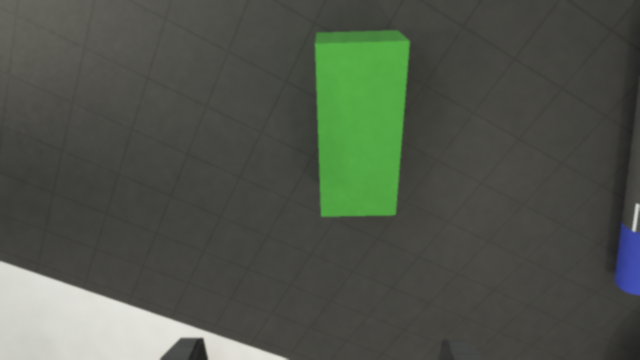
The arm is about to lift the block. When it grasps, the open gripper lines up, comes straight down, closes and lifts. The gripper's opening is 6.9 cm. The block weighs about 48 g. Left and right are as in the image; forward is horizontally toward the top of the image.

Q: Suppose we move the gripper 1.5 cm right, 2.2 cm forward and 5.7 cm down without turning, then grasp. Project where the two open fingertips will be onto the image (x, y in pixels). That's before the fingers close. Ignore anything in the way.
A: (274, 192) and (446, 193)

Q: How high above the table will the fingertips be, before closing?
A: 2.7 cm

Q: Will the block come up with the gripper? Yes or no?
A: No

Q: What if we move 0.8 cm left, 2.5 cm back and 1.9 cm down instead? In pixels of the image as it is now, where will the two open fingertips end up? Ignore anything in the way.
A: (208, 352) and (392, 353)

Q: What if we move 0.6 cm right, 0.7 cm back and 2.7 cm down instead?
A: (245, 301) and (431, 303)

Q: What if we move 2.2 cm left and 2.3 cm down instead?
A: (161, 297) and (357, 298)
